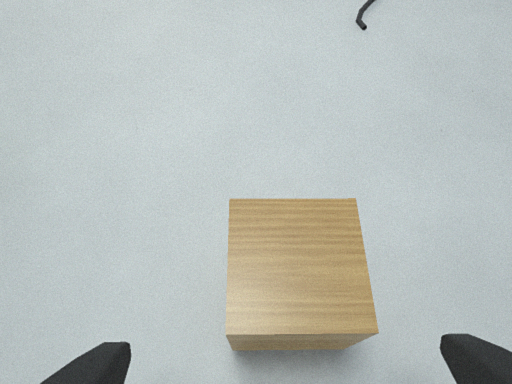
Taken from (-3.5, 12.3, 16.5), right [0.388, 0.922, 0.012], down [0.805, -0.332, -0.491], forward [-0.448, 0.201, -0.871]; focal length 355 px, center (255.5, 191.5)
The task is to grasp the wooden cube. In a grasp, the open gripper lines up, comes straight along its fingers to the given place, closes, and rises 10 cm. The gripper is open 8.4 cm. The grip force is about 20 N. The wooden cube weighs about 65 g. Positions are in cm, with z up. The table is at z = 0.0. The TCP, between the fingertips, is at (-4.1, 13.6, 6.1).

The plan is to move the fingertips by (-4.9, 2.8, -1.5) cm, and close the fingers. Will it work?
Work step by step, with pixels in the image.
Open fingertips: (185, 195) and (403, 191)
Their height above the table: 4.6 cm
Way in: clear.
The fingers overlap it by 0.6 cm from their tips.
Width at the pads: 4.7 cm
Once gripped, the pads press on it head-on.
Weight: about 65 g
Center of mass: (290, 279)
The pads can hold that.
Answer: Yes.

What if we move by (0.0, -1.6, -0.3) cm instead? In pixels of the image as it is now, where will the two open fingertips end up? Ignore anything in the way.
(75, 375) and (388, 367)

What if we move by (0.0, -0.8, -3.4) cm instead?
(136, 370) and (375, 364)

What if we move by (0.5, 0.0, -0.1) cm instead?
(136, 370) and (450, 361)

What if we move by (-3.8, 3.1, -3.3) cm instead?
(206, 234) and (407, 230)

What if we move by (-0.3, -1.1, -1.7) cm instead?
(108, 361) and (380, 354)
